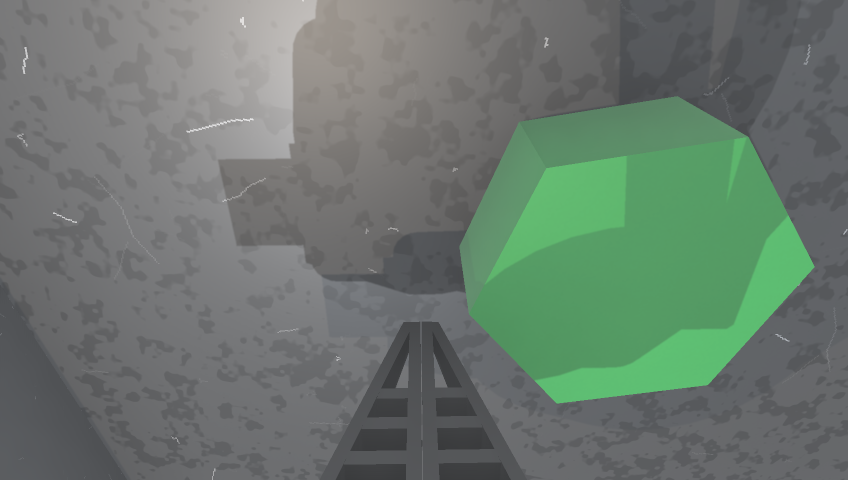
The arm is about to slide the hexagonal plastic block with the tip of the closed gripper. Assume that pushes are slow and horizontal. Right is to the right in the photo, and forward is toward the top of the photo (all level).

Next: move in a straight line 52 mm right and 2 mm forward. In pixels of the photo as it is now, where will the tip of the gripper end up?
[622, 322]

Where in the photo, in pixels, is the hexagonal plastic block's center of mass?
[614, 255]

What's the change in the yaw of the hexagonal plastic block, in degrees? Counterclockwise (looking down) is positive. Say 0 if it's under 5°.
36
